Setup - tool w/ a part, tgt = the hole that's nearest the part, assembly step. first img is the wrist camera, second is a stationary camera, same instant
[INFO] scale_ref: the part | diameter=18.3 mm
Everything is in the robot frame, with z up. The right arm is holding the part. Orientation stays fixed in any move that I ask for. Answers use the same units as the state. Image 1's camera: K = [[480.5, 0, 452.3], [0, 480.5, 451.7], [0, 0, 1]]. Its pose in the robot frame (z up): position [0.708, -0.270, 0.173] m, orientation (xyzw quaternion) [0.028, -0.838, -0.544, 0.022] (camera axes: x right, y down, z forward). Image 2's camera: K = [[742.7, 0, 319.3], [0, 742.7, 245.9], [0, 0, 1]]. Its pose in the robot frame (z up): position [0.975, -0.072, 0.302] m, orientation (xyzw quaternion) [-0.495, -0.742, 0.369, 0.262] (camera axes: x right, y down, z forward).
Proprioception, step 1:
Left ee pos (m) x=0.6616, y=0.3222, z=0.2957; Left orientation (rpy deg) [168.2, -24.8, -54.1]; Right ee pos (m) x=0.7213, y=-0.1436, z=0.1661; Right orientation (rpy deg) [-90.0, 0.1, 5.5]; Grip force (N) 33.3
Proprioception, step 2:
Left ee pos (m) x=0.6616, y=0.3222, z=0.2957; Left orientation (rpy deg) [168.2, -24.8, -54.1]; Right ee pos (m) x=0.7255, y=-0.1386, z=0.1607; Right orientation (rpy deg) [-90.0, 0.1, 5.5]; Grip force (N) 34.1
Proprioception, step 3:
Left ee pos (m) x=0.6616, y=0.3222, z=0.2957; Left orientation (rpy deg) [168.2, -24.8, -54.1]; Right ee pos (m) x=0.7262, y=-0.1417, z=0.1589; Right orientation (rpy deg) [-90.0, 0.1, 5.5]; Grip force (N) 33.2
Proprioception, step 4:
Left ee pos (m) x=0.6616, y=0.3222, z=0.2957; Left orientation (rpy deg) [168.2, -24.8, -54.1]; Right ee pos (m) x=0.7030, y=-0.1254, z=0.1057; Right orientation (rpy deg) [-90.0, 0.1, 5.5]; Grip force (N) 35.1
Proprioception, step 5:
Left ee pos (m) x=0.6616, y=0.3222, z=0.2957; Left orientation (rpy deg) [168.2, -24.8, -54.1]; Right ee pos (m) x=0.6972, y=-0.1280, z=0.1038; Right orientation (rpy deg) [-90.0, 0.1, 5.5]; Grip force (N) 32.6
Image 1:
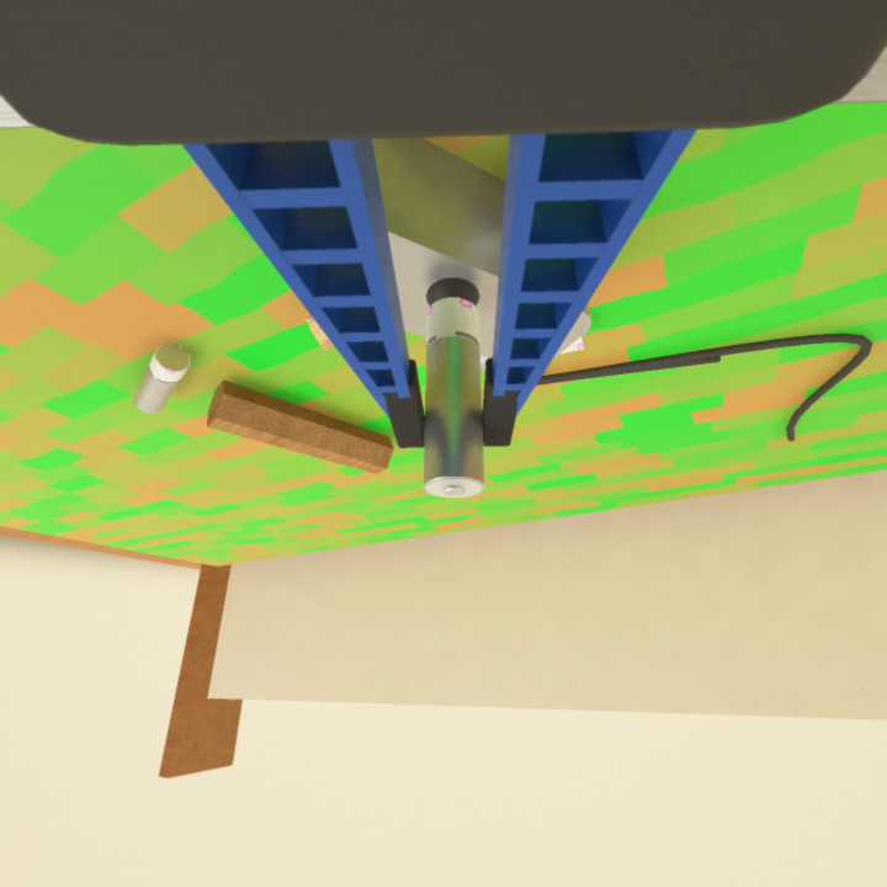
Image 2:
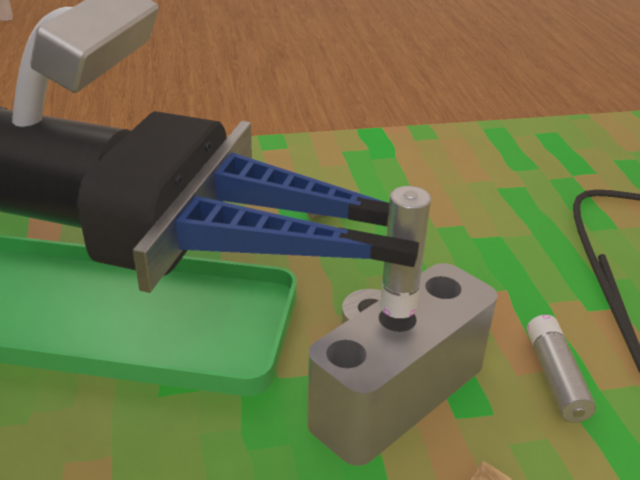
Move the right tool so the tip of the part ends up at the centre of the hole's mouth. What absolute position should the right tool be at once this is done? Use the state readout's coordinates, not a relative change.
x=0.6971, y=-0.1277, z=0.0957
